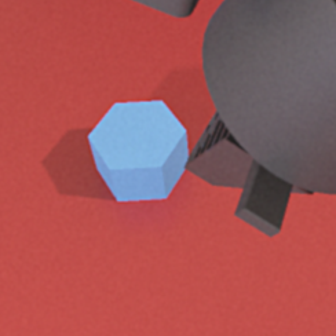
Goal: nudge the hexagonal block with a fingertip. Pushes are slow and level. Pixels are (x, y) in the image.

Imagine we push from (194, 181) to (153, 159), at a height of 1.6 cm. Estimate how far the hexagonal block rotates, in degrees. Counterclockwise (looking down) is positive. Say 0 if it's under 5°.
0
